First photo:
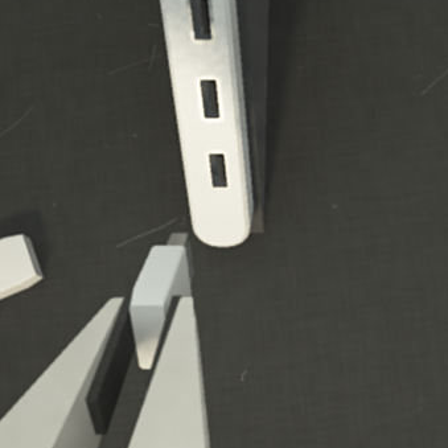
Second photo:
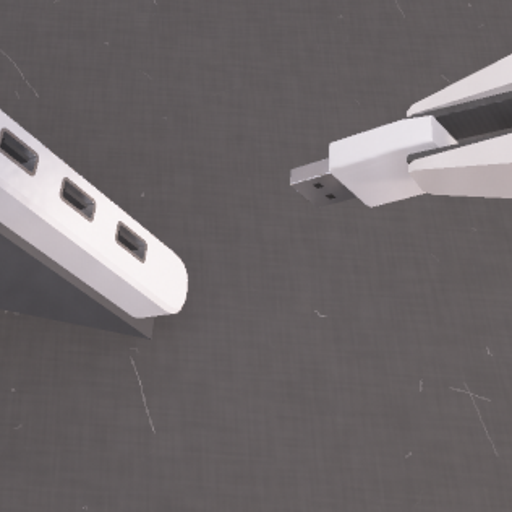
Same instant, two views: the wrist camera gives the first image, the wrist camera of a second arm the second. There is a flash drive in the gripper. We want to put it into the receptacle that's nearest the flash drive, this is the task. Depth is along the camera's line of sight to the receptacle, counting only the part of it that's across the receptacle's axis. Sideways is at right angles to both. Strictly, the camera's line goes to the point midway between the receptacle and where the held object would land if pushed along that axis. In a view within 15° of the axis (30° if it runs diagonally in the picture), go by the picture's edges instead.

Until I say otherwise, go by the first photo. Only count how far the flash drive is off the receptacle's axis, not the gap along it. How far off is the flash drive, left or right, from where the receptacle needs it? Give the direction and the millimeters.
2.8 mm left
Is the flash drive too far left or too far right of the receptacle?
left
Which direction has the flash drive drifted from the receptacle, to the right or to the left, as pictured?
It has drifted to the left.
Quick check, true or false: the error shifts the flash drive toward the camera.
True
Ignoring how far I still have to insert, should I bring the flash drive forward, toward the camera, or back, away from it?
I should bring it back.
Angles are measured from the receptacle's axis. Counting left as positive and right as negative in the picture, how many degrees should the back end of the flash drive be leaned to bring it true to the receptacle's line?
-2°
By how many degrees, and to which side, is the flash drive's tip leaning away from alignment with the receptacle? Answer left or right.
2 degrees, right
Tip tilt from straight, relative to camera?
5° away from the camera.
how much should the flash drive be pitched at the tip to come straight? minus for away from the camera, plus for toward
+5°
